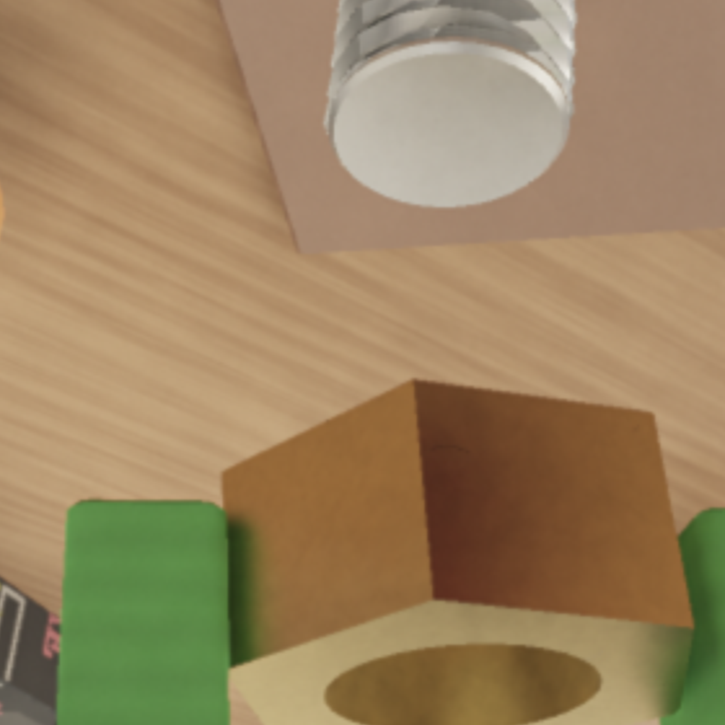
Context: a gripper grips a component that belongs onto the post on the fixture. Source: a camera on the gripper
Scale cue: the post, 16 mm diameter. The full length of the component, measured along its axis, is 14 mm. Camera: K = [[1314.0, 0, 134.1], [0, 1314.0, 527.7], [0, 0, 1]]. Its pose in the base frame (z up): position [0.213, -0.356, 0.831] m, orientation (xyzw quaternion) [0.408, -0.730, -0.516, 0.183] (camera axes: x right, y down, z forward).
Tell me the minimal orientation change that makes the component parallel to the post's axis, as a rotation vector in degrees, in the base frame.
[-8, 3, 0]

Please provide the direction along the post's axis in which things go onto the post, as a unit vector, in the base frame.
[0.00, 0.00, -1.00]

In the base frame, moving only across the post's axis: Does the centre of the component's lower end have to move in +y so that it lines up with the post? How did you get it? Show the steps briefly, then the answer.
Move right ≈ -1.3 mm, along [-0.46, -0.89, 0.00]
Move away from the camera ≈ -10.0 mm, along [-0.89, 0.46, 0.00]
y: -1.3 × -0.89 + -10.0 × 0.46 = -3.4 mm
Answer: no

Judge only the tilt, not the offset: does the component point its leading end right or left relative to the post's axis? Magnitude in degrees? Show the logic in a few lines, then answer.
Leading end at [440, 494]
10 mm back along its center line: [454, 637]
If it were straight, that would be at [430, 638]
The difference has a component of 23.7 px right
At about 16.59 px/mm, that's 23.7 / 16.59 = 1.4 mm
Its rear end leans asin(1.4 / 10) = 8° that way, so its leading end points left
Answer: 8° left

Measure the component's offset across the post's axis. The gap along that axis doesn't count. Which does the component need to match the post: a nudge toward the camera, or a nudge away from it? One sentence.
It needs a nudge toward the camera.

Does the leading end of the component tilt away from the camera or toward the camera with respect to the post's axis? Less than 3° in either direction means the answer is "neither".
neither

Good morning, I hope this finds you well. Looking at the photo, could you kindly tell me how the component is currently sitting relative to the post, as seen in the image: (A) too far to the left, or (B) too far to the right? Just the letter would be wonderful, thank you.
B

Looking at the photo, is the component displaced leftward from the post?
No
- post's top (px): [445, 135]
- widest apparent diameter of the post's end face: 228 px
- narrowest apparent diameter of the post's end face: 153 px
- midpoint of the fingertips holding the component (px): [441, 544]
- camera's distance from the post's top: 9.2 cm
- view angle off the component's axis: 63°
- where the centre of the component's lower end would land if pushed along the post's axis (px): [458, 231]
